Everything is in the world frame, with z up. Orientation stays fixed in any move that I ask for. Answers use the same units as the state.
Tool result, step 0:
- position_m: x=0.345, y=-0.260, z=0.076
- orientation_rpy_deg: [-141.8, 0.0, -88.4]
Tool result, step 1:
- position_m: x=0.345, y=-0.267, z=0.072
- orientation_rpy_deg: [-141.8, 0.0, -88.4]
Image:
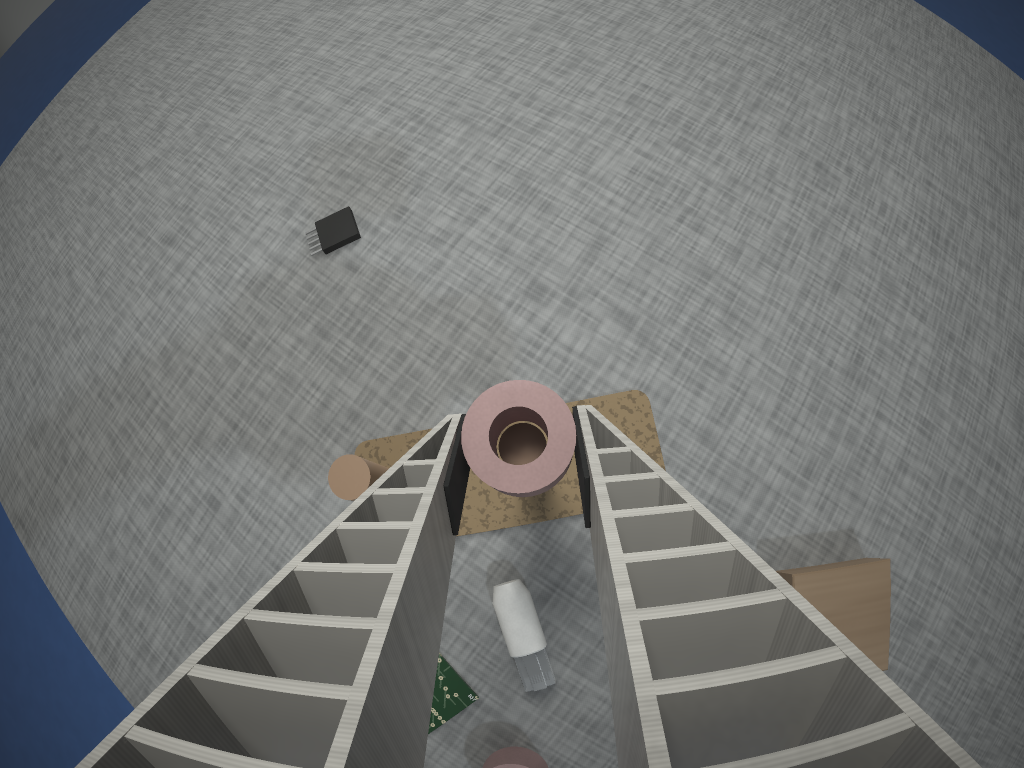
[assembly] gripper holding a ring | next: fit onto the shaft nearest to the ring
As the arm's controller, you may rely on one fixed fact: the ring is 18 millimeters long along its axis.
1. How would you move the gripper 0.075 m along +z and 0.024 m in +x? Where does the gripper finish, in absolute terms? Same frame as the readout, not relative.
x=0.369, y=-0.267, z=0.147
